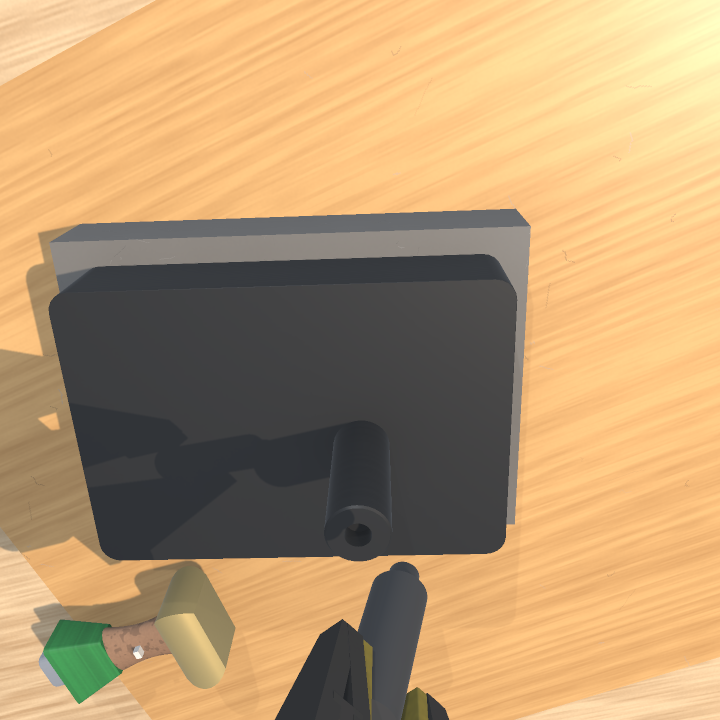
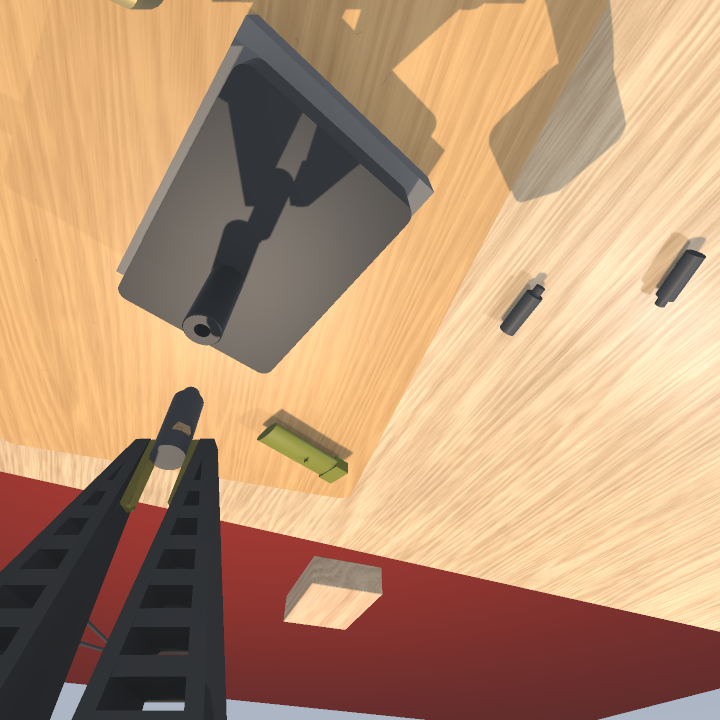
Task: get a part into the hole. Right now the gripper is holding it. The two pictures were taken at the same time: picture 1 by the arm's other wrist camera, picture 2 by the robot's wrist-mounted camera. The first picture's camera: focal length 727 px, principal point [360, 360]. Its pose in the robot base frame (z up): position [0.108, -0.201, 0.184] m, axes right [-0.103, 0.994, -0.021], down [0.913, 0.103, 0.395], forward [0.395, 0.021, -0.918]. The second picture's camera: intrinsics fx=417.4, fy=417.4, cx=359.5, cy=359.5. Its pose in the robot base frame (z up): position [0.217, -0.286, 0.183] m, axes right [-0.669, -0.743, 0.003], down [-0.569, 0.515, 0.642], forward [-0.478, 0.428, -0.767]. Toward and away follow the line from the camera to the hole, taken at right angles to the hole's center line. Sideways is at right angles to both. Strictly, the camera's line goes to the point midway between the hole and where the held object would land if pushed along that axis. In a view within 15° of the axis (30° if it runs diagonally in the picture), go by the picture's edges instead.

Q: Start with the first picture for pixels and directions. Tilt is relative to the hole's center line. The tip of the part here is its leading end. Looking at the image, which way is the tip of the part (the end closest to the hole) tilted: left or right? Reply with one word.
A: right
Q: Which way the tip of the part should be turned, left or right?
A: It should be turned to the left.
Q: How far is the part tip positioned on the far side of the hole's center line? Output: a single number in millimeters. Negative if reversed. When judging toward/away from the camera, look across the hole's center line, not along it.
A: -6.4
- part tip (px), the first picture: [404, 573]
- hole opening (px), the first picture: [358, 535]
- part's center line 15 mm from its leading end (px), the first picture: [385, 643]
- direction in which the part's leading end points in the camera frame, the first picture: [0.23, -0.39, 0.89]
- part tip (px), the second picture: [191, 392]
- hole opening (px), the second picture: [202, 330]
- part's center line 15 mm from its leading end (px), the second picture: [180, 423]
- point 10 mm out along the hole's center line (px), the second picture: [192, 349]
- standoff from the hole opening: 18.5 mm
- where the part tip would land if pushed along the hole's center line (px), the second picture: [208, 354]
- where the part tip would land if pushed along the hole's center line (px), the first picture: [400, 506]
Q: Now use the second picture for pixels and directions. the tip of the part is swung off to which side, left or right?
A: left
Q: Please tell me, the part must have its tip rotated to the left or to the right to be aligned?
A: To the right.
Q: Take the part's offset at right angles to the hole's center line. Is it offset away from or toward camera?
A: Away
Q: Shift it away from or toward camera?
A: Toward
